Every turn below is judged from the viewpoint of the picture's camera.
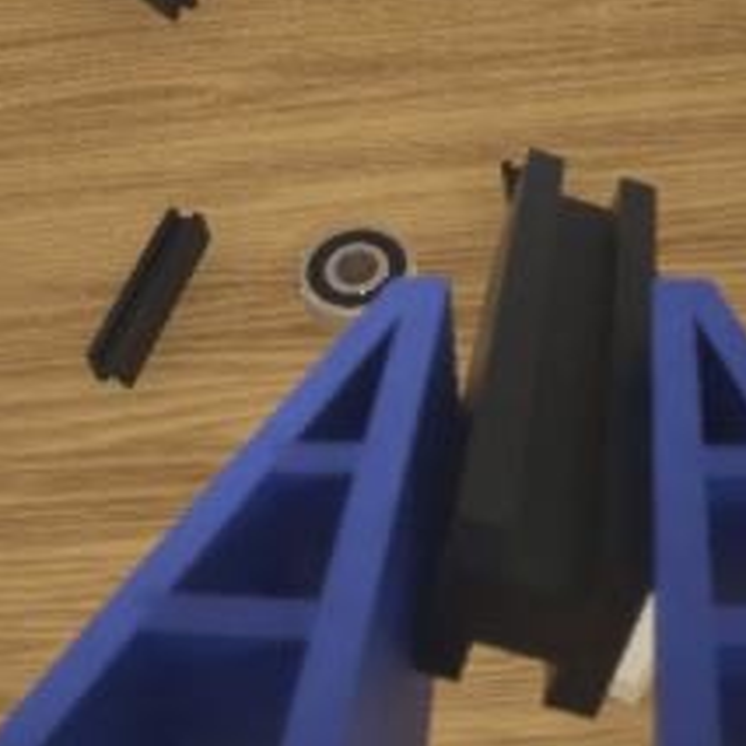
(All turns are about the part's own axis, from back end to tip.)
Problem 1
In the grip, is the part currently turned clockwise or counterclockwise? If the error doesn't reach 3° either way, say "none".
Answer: Clockwise
